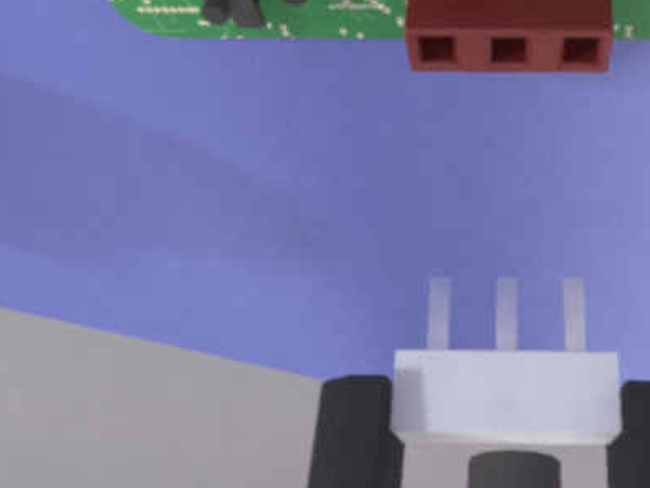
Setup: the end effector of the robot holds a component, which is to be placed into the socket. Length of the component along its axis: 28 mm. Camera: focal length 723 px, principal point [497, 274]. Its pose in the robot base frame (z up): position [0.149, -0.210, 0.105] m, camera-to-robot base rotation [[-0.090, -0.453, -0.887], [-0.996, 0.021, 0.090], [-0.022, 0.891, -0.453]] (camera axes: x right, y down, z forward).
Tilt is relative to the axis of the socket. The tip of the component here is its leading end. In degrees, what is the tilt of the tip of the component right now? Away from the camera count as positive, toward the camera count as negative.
-6°

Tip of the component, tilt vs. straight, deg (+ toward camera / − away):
6°

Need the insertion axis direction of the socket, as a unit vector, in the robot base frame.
[0.00, 0.00, -1.00]

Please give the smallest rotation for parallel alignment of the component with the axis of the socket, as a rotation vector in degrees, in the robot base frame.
[0, 6, 0]

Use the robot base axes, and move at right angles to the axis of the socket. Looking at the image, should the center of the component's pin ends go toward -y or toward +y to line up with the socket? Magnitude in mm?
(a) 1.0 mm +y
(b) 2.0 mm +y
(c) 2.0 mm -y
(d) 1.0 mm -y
c

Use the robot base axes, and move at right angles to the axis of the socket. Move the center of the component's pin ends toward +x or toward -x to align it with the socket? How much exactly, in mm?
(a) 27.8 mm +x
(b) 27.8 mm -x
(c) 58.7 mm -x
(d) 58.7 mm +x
a

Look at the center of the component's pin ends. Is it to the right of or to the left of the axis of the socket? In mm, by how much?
0.5 mm right

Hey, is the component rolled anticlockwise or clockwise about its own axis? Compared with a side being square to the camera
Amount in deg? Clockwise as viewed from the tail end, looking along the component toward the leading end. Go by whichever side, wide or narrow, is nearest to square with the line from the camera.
0 degrees

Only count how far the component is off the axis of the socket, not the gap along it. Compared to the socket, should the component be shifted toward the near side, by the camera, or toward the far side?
Toward the near side, 27.9 mm.

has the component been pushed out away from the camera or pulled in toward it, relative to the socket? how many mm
pushed out away from the camera, 27.9 mm
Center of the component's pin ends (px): [506, 281]
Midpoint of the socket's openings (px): [508, 53]
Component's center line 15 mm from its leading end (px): [506, 361]
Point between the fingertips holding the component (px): [506, 400]
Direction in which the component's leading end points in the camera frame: [0.01, -0.93, 0.36]
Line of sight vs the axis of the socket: 46 degrees
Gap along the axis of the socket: 28.3 mm
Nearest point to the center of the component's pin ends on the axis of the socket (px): [505, 197]
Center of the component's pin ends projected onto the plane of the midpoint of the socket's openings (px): [509, 154]
